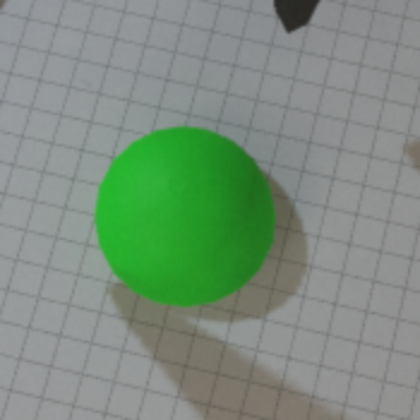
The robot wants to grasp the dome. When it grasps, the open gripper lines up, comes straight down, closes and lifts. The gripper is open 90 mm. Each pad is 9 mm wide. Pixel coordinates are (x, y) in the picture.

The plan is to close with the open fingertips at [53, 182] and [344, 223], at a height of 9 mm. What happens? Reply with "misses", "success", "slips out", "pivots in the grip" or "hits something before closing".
success
